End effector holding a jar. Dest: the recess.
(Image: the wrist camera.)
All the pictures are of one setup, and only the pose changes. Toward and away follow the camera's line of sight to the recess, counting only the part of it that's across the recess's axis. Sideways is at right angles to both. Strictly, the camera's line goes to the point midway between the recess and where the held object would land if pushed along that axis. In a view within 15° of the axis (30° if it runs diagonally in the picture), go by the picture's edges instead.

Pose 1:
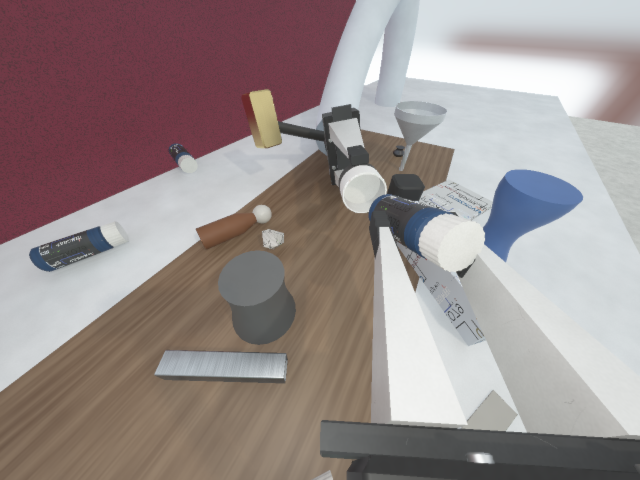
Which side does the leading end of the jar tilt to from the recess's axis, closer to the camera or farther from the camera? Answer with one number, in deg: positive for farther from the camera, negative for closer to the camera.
7

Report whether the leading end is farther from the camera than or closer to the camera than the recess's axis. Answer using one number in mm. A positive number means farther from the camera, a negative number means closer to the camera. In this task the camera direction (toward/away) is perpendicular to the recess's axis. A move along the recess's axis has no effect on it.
4
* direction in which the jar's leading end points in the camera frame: [-0.23, -0.33, 0.91]

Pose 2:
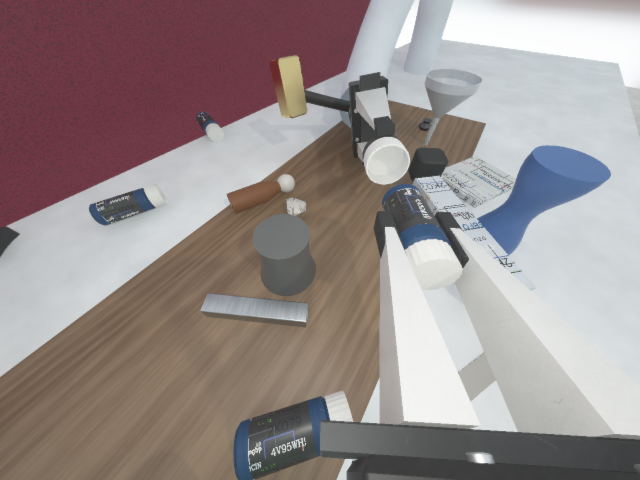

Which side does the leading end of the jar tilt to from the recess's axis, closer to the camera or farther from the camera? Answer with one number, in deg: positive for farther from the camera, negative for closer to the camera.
0

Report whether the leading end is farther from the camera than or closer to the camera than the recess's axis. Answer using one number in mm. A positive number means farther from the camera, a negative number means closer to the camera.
2
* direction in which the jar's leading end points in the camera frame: [0.05, -0.67, 0.74]

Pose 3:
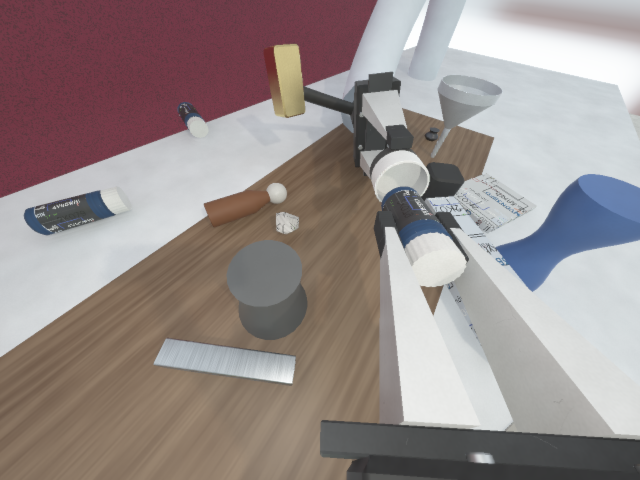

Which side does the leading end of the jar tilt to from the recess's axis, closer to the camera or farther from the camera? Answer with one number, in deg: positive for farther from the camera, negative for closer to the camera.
5

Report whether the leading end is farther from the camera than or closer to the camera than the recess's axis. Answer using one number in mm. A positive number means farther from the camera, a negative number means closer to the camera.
7
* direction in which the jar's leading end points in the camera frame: [0.05, -0.59, 0.81]

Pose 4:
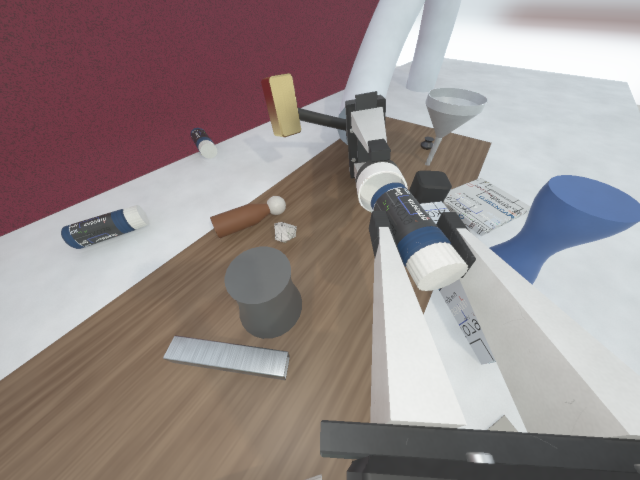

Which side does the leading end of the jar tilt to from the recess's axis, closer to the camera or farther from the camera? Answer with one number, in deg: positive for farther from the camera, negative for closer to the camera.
-13

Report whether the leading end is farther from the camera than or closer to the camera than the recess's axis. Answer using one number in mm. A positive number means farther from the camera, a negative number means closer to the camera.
-5
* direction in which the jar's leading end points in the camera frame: [-0.18, -0.72, 0.68]

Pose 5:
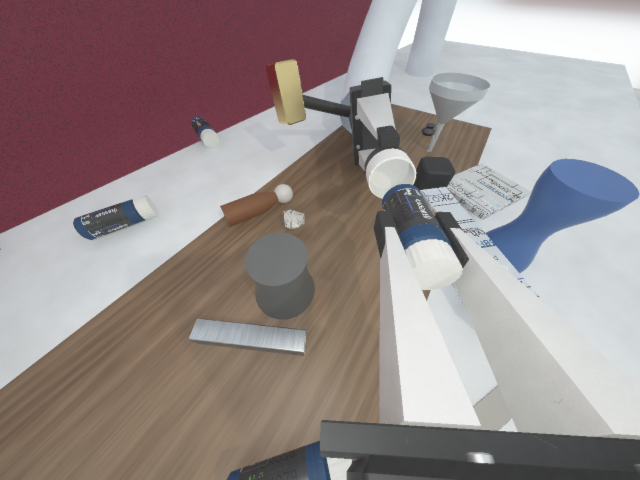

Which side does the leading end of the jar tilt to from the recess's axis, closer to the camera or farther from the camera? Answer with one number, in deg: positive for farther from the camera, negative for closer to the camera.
0

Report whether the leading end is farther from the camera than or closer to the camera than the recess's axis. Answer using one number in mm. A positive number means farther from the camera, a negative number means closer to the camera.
0
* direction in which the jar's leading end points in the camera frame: [0.05, -0.67, 0.74]

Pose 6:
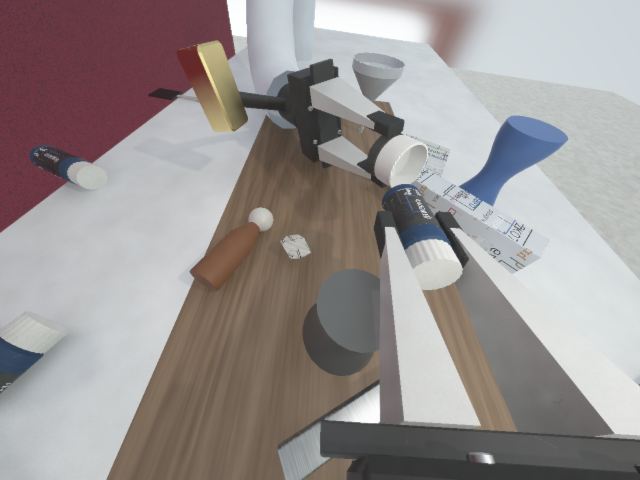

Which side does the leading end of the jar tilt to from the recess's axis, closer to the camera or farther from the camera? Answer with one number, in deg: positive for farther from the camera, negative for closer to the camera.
28

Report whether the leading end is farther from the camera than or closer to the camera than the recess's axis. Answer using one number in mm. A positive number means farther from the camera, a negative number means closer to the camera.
-9
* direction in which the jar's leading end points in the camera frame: [0.05, -0.67, 0.74]

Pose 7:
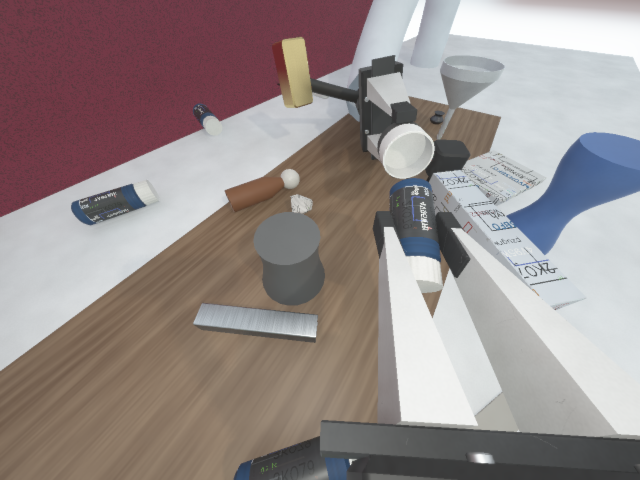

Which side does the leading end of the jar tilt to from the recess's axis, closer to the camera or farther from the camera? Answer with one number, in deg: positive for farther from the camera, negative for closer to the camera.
-11

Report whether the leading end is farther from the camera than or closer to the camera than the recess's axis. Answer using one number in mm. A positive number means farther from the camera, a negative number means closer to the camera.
4
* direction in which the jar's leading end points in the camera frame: [0.15, -0.87, 0.46]

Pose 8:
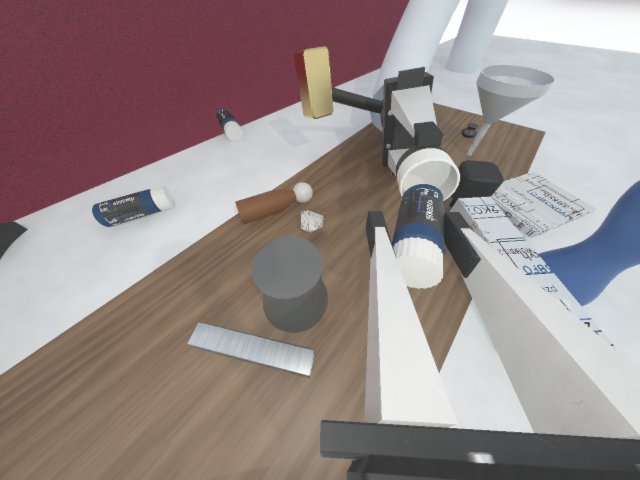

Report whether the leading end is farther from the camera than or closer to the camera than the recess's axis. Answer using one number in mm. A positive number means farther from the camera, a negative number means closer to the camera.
6
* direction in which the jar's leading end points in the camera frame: [0.38, -0.65, 0.66]
